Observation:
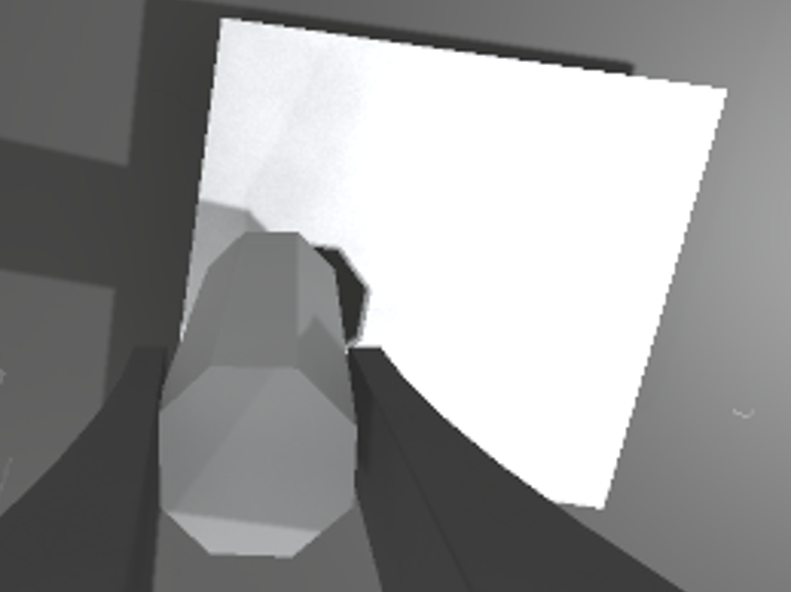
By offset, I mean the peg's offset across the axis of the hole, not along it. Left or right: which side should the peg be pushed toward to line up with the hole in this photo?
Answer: right
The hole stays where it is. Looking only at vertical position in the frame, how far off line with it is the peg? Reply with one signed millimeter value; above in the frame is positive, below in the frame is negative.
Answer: +6.4 mm
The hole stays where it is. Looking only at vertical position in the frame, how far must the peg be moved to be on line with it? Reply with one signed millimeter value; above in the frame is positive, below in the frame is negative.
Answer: -6.4 mm
